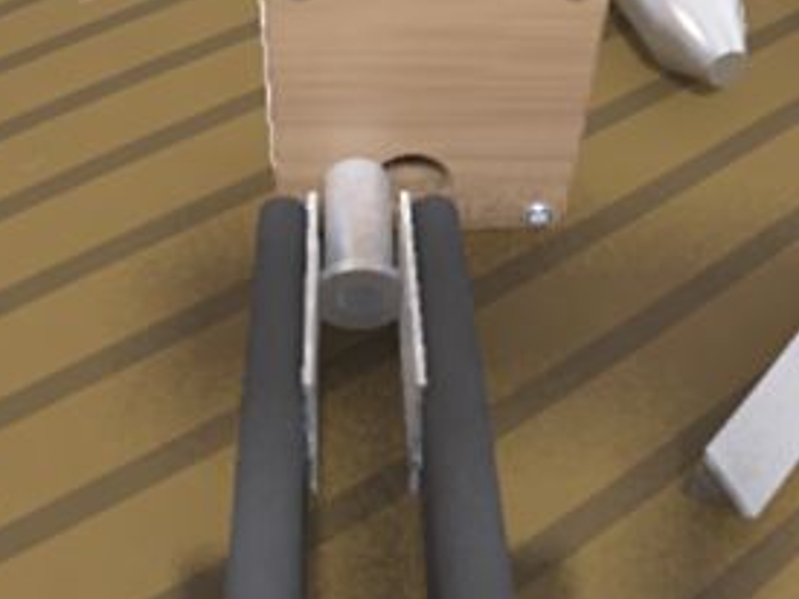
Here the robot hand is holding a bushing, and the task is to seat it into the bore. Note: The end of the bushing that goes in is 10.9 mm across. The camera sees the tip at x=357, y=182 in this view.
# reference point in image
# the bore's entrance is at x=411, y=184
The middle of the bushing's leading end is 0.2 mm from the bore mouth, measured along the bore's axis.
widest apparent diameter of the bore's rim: 73 px
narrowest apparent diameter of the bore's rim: 51 px
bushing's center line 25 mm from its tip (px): x=359, y=297
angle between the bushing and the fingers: 9.7 deg
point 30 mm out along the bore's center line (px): x=421, y=324
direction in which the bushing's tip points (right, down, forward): [0.00, -0.74, 0.67]
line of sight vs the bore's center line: 45.1 deg
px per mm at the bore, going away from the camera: 4.1
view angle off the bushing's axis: 44.8 deg
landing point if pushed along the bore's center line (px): x=357, y=181

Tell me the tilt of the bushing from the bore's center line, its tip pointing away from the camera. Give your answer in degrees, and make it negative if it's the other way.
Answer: 0.0

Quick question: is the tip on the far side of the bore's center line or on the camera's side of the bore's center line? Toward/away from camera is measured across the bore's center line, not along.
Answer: camera's side
